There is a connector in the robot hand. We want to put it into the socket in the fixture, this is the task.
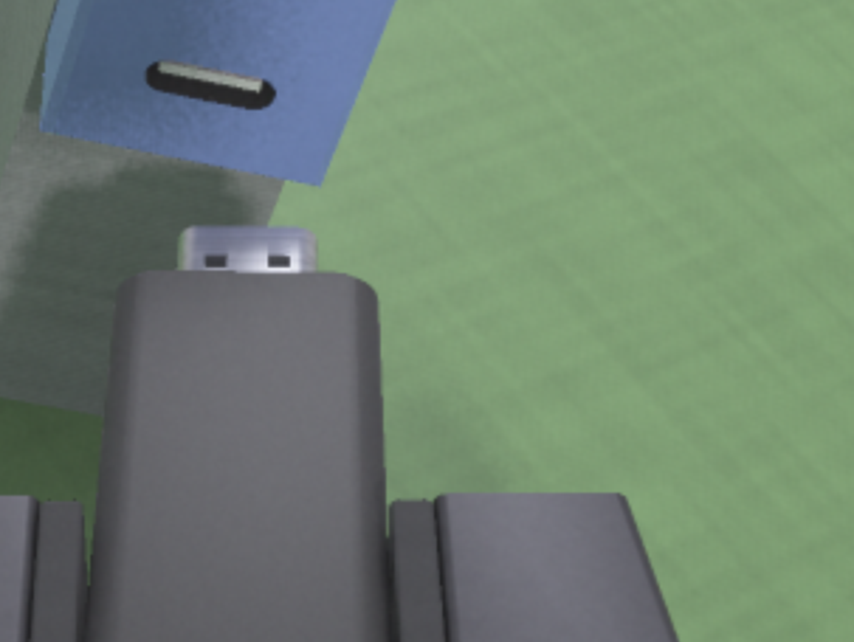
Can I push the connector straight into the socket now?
No. Tilt the connector's rear end 5 degrees away from the camera, pivoting on its tip. Roll it 16 degrees clockwise, as seen from its rear end. Move the connector 2.4 mm left and 0.7 mm away from the camera. Then guide it straight in.
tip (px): (248, 240)
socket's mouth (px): (210, 85)
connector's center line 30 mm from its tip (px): (238, 639)
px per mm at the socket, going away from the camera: 11.6
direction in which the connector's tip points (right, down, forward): [0.03, -0.53, 0.85]
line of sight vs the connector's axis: 41 degrees
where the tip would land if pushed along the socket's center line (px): (247, 76)
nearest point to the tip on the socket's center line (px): (208, 248)
